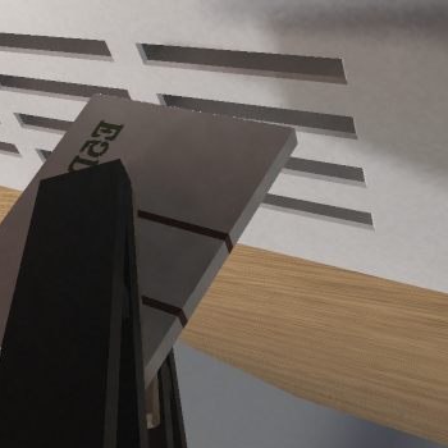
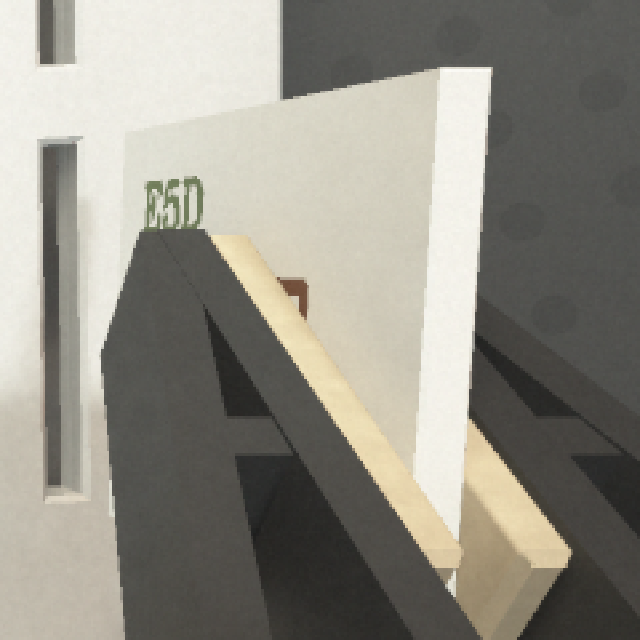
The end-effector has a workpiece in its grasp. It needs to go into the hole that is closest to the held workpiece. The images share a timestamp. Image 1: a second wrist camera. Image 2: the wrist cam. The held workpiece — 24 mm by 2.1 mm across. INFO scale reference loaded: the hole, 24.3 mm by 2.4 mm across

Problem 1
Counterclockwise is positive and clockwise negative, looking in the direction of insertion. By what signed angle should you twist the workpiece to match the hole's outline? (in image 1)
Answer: +3°
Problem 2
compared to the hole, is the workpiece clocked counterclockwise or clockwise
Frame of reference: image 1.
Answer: clockwise
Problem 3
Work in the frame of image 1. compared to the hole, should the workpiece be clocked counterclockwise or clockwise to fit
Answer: counterclockwise
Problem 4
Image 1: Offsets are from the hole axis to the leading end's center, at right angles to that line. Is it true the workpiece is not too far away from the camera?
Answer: Yes
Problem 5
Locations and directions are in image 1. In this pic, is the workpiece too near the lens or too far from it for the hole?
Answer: Too near
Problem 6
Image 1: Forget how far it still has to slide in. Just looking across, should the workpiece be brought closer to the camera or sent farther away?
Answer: farther away
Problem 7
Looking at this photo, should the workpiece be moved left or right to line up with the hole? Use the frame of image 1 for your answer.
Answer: It should be moved right.
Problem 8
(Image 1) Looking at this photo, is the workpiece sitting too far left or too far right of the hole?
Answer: It's sitting too far left.
